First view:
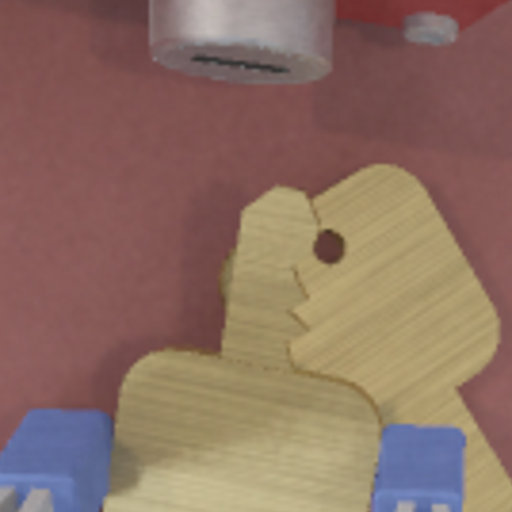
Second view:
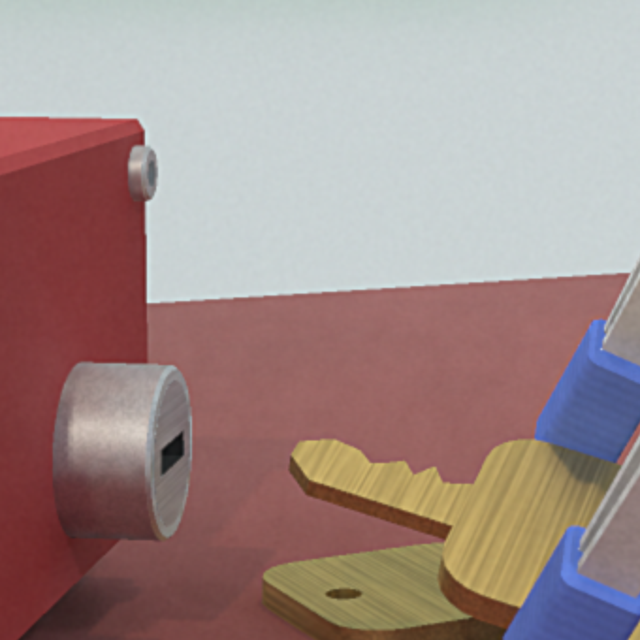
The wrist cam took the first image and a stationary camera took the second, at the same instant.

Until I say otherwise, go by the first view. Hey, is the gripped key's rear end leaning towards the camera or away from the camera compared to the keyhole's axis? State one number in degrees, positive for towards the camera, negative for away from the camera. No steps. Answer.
-14
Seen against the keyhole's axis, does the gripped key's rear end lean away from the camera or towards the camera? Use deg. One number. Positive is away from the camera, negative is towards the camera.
14
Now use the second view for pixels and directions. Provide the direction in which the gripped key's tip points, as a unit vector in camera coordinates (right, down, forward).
[-0.95, -0.28, 0.14]
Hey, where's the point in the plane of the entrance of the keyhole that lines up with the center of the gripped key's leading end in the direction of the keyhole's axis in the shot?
[186, 452]
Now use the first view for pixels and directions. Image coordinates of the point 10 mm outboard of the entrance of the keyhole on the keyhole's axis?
[238, 168]
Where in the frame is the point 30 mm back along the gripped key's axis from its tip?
[244, 471]
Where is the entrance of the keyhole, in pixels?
[241, 64]
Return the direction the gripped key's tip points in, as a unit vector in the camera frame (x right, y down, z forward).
[0.21, -0.94, -0.26]
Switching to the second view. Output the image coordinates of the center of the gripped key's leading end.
[293, 455]
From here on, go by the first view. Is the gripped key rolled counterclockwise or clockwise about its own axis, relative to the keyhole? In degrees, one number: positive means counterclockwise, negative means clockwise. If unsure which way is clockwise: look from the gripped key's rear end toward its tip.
21
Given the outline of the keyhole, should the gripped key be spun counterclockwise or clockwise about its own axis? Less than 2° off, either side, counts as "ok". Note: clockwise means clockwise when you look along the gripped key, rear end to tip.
clockwise
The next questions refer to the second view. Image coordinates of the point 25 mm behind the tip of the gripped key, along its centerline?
[527, 530]
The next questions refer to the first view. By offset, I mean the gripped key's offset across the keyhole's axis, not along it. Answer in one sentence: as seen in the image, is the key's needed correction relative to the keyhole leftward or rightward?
Its needed correction is leftward.
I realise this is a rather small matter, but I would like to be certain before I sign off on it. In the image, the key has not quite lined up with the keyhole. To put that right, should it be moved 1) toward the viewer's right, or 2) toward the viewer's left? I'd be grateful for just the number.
2
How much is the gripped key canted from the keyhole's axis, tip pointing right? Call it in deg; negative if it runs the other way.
7
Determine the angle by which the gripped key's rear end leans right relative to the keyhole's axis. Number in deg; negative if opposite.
-7
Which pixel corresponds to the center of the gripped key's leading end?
[291, 188]
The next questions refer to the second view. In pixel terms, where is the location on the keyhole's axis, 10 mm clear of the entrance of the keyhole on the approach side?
[270, 456]
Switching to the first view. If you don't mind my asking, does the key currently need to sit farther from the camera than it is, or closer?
closer
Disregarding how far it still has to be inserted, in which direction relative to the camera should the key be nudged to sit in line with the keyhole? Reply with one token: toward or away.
toward
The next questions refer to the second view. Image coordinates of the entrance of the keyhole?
[172, 452]
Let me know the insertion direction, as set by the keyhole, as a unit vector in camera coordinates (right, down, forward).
[-0.99, -0.02, 0.10]
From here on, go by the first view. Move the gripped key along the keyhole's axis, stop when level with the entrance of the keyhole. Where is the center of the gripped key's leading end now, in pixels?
[295, 74]
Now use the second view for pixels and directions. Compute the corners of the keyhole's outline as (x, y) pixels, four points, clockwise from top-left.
[160, 449], [183, 429], [183, 455], [160, 477]
